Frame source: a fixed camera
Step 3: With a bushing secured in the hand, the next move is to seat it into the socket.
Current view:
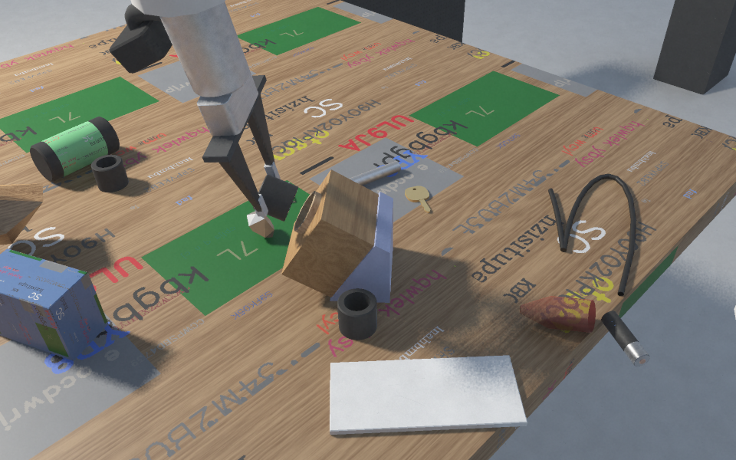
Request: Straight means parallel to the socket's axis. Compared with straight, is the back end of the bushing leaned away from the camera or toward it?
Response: Away from the camera
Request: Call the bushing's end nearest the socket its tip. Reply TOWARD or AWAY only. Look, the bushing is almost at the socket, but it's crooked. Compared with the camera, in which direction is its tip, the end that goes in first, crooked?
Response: TOWARD
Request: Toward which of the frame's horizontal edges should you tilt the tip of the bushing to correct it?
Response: Toward the bottom edge
